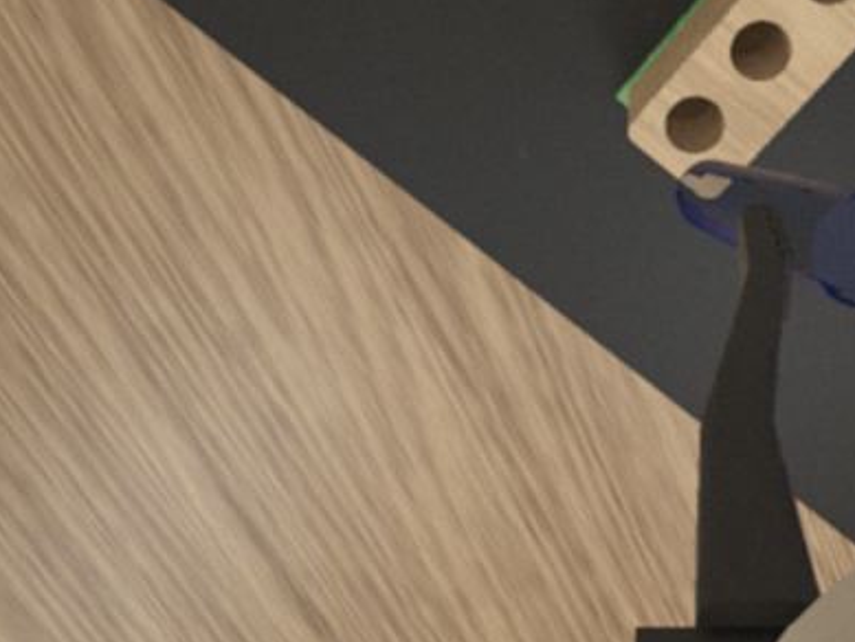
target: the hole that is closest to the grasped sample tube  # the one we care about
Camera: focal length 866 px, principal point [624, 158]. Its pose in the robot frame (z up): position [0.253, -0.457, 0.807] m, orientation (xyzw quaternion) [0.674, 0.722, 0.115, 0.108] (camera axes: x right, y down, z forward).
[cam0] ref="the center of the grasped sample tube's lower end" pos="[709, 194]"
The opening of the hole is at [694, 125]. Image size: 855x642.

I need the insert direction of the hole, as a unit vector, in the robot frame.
[0.00, 0.00, -1.00]
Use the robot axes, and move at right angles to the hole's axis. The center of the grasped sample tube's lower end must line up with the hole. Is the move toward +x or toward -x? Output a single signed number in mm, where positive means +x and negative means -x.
-5.8
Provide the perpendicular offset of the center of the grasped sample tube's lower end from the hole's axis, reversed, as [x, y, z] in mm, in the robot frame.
[-5.8, -0.7, 0.0]
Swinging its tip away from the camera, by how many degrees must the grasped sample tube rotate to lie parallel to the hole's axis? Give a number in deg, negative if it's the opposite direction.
-11
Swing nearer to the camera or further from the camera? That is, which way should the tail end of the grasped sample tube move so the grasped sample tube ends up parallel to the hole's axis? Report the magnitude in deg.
further, 11 degrees
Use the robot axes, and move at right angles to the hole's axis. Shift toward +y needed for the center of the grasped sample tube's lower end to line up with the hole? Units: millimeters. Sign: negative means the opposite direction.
-0.7
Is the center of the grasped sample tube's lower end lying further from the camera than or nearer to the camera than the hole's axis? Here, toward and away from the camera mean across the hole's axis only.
further
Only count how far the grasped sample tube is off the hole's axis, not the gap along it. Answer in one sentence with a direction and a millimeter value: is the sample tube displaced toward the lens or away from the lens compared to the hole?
It is displaced 5.7 mm away from the lens.
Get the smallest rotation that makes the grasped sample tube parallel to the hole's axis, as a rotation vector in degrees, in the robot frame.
[9, 15, 0]
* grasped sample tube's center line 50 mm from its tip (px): [761, 213]
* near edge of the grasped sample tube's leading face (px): [699, 164]
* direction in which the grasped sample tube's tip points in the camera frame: [-0.18, -0.06, 0.98]
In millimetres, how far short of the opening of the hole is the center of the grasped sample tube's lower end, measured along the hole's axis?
Hard to tell at this size: about 49 to 84 mm. A closer look would settle it.
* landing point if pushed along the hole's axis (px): [695, 139]
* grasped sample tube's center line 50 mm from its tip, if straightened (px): [727, 260]
